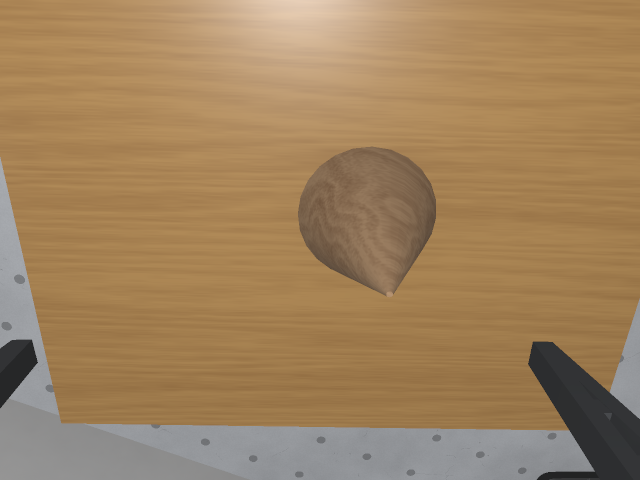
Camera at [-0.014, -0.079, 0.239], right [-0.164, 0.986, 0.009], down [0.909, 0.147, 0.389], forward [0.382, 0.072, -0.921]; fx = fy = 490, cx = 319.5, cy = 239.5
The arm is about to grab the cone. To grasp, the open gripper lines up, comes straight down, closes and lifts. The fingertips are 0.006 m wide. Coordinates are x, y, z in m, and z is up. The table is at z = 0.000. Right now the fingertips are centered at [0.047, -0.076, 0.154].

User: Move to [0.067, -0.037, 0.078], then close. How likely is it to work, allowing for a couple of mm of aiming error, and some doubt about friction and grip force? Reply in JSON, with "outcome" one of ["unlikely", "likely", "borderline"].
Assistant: {"outcome": "likely"}

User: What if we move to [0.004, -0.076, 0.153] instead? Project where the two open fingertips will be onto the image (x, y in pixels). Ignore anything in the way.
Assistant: [23, 143] and [608, 148]

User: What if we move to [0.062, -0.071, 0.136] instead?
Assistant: [97, 357] and [501, 359]

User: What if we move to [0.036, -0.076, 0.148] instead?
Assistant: [48, 285] and [535, 288]
